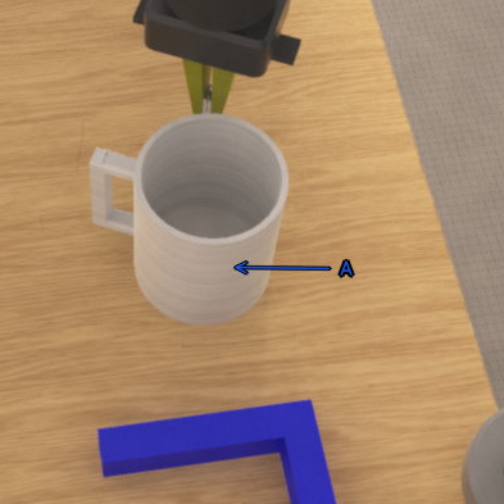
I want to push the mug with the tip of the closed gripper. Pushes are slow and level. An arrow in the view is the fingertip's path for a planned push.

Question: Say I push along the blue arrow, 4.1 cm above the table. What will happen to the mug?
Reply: It slides, and turns clockwise by about 15° (seen from above).
